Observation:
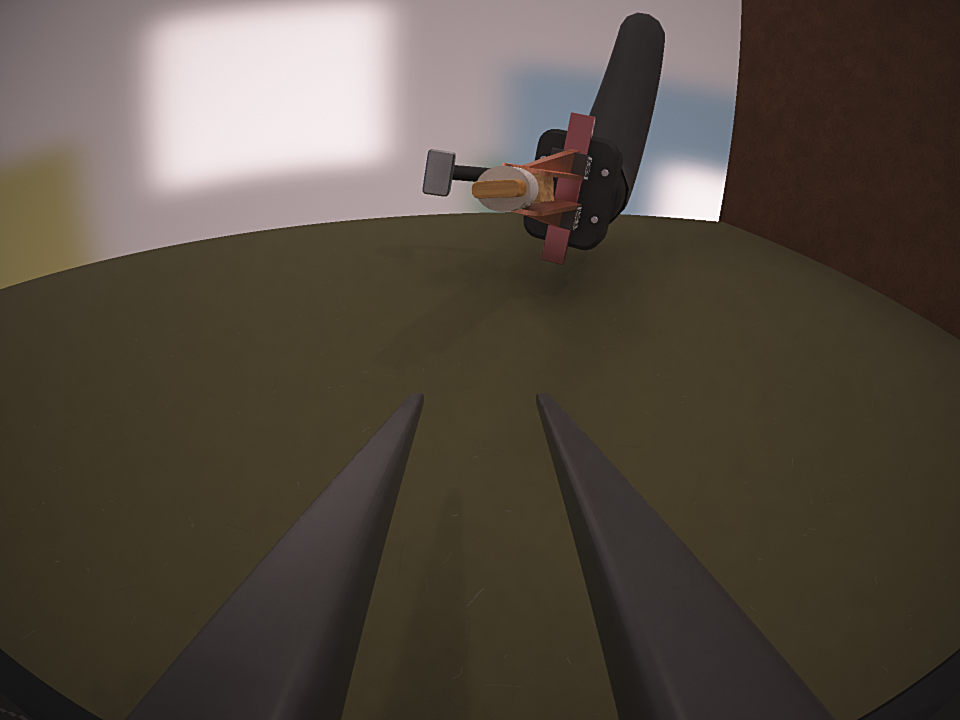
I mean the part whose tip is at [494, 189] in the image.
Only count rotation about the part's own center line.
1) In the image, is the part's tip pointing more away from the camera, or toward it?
Toward

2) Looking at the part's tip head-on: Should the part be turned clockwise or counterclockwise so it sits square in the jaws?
Clockwise
